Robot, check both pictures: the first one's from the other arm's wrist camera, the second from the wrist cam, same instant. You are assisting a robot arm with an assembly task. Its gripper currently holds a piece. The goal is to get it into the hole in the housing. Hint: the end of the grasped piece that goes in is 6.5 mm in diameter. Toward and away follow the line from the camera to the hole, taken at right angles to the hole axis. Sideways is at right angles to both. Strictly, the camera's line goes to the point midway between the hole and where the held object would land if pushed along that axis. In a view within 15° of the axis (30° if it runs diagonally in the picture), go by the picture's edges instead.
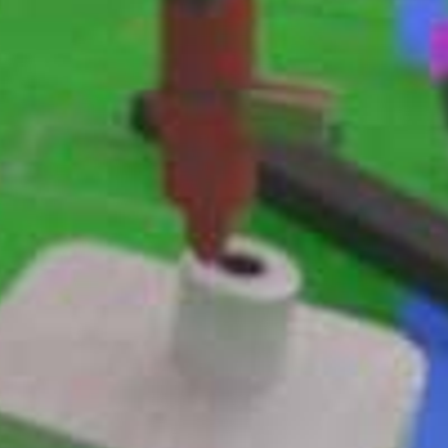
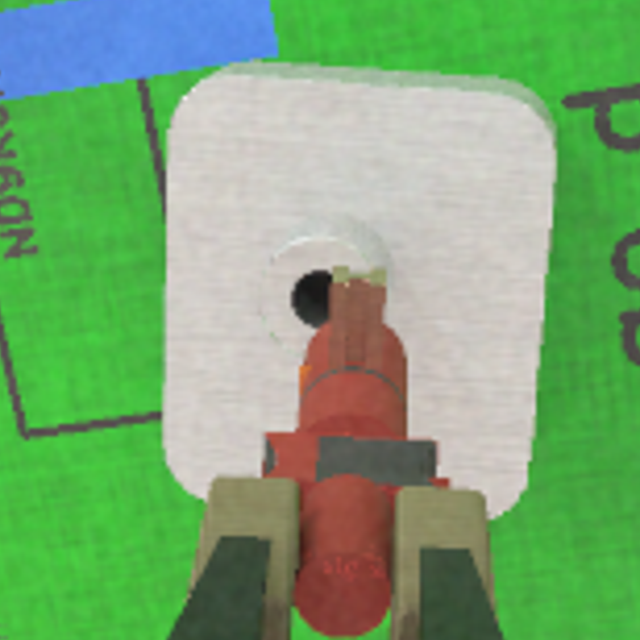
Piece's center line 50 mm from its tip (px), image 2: (348, 492)
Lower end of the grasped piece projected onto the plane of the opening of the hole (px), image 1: (205, 273)
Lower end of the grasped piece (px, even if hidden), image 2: (357, 333)

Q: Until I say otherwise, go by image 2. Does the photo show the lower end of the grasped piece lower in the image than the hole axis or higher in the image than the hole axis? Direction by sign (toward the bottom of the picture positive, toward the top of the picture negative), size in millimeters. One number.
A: 3.8

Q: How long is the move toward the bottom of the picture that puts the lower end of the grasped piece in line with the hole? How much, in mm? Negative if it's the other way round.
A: -3.8
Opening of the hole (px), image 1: (240, 264)
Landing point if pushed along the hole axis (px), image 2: (358, 329)
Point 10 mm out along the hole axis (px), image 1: (250, 203)
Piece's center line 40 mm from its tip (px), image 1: (207, 6)

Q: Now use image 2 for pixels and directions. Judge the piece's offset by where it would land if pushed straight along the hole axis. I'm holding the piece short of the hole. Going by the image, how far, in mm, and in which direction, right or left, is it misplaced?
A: 4.9 mm, right
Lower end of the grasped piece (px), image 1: (206, 261)
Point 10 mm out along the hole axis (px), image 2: (311, 317)
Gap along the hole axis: 2.0 mm

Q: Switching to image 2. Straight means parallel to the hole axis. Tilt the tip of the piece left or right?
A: Right

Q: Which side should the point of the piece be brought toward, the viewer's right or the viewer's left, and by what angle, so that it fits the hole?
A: The viewer's right, 4°

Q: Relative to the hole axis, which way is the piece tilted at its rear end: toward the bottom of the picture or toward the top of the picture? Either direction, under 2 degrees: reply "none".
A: Down

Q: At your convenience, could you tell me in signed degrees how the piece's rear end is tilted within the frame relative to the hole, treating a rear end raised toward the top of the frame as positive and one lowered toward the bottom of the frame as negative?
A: -6°
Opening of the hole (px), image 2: (320, 299)

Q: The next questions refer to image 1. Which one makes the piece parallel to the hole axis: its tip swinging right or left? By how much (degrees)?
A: Left, 7 degrees
